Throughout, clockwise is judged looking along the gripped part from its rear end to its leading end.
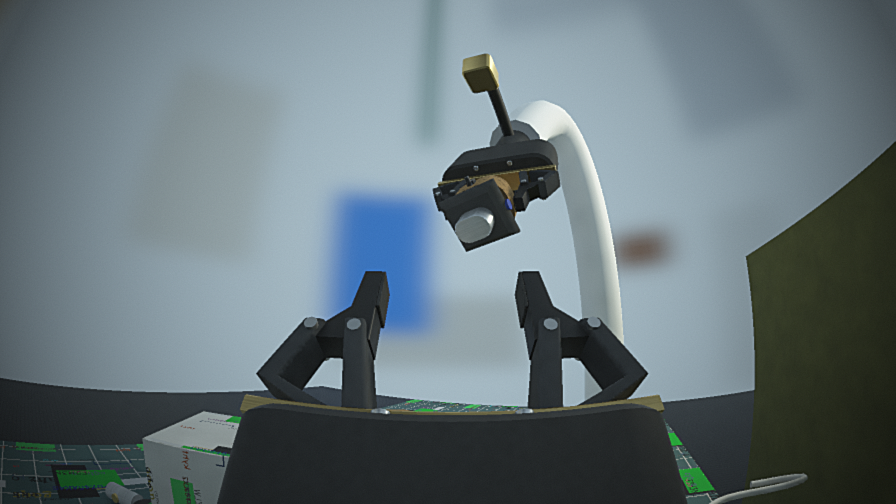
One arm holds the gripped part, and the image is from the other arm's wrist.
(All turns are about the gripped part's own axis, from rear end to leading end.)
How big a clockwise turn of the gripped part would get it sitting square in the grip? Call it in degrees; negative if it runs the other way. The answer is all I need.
-15
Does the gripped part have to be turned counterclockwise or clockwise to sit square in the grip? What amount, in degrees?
15 degrees counterclockwise
